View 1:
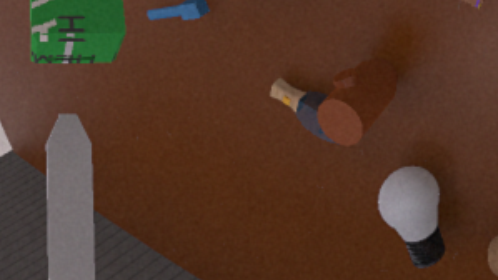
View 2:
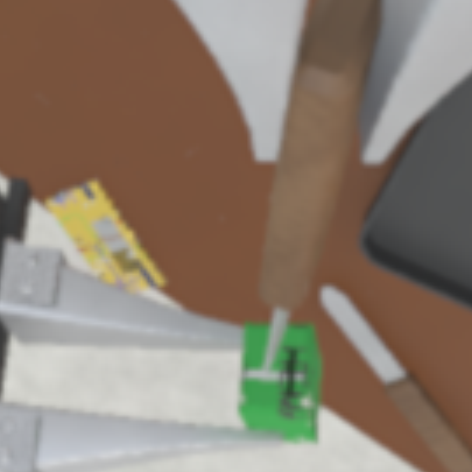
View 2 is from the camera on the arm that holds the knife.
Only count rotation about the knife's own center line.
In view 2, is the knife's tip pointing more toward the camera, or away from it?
Away
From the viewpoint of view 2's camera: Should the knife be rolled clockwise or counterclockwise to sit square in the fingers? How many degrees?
Counterclockwise, 21 degrees
